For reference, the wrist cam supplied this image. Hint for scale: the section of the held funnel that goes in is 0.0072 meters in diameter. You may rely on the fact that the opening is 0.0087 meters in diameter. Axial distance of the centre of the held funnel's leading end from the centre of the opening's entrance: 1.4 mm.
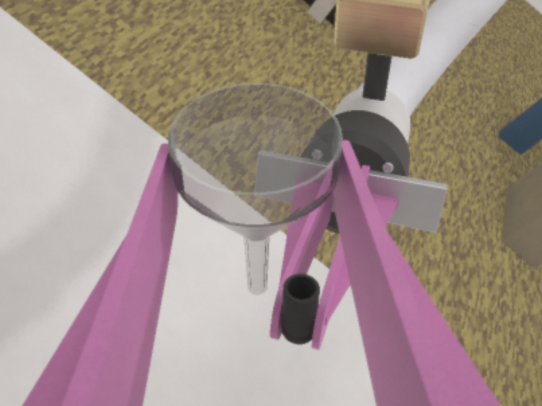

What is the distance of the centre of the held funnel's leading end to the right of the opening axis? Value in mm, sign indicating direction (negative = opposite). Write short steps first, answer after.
Tip at [257, 286], opening at [301, 287]
Gap along the axis ≈ 1.4 mm
Pushed straight in, it lands at [257, 289]
Its miss has a component of 44.0 px left
Scale that way ≈ 3.32 px/mm
Offset = 44.0 / 3.32 = 13.3 mm
Final answer: -13.3
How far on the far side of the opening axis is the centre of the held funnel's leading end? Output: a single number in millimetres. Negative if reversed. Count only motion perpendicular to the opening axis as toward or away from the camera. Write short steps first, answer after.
Tip at [257, 286], opening at [301, 287]
Gap along the axis ≈ 1.4 mm
Pushed straight in, it lands at [257, 289]
Its miss has a component of 3.5 px to the near side
Scale that way ≈ 2.72 px/mm
Offset = 3.5 / 2.72 = 1.3 mm
Final answer: -1.3
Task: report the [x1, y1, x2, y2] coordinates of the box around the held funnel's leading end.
[247, 279, 266, 294]
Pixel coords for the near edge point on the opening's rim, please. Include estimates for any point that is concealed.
[301, 299]
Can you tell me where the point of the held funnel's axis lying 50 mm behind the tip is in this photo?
[255, 163]
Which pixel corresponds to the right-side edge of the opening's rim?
[315, 288]
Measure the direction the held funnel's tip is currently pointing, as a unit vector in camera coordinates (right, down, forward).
[0.01, 0.72, 0.69]
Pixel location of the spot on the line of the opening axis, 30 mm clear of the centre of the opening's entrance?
[306, 220]
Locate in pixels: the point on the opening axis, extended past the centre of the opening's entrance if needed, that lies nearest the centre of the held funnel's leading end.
[301, 284]
